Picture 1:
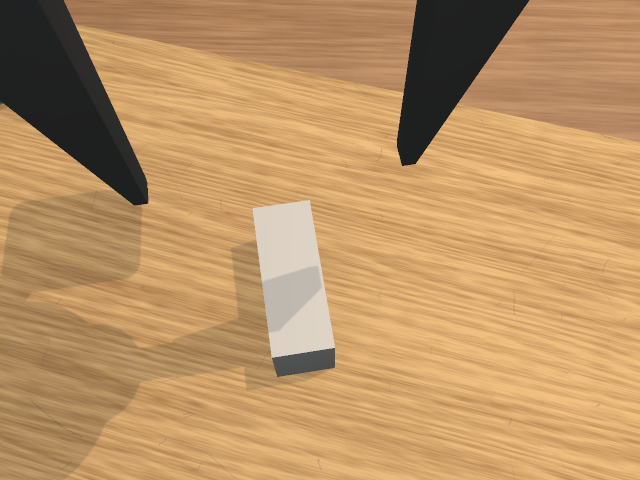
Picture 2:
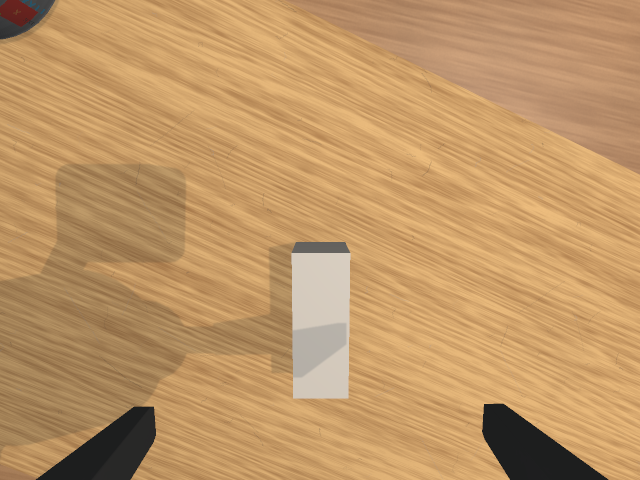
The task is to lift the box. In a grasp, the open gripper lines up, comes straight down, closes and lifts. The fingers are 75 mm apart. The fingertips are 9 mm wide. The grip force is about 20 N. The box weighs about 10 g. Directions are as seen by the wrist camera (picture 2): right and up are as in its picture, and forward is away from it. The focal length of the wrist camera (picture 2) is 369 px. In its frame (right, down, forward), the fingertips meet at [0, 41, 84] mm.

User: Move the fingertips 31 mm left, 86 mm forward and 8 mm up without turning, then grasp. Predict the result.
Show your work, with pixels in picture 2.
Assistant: Open fingertips: [171, 312] and [333, 311]
Their height above the table: 7 mm
Way in: a finger hits the box at [335, 336].
Answer: A finger hits the box on the way in.

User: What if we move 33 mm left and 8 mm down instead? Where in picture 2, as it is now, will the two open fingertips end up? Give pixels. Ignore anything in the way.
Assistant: [10, 454] and [338, 451]
